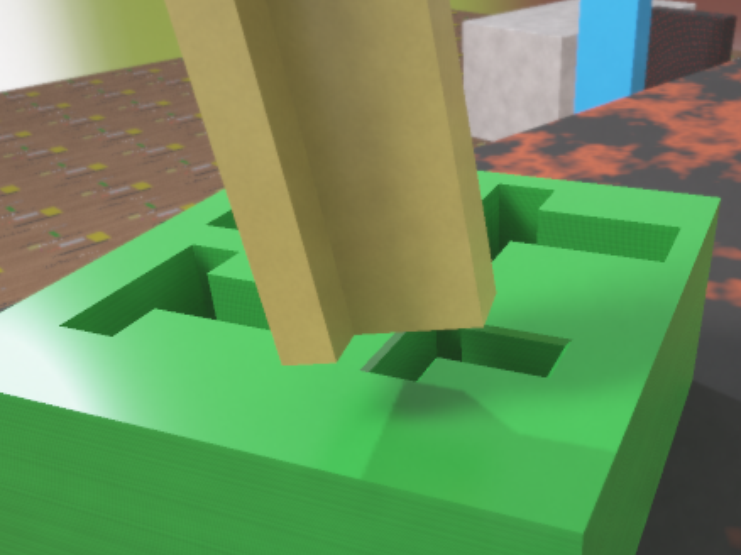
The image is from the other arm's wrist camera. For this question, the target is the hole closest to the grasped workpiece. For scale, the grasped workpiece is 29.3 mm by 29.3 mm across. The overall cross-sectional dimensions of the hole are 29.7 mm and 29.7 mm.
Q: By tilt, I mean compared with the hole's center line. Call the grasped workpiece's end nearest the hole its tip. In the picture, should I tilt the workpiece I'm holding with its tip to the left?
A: Yes

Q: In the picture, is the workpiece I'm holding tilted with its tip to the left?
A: No

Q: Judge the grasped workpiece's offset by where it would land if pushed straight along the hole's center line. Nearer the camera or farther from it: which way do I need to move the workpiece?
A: Farther from it.

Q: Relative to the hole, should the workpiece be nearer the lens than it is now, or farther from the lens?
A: Farther

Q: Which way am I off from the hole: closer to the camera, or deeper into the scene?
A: Closer to the camera.

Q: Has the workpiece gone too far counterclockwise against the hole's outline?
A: Yes

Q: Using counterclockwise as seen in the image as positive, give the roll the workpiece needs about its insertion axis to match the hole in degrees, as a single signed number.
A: -11

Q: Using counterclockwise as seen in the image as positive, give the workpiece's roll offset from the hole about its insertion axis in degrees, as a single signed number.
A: 11

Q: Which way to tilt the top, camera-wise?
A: Toward the camera.

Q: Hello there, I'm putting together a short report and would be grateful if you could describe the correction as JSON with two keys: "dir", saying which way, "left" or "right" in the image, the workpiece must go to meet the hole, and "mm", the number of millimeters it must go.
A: {"dir": "right", "mm": 12.8}

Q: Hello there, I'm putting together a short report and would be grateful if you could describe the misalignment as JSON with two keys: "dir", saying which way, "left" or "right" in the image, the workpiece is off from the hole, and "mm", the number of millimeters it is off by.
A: {"dir": "left", "mm": 12.8}
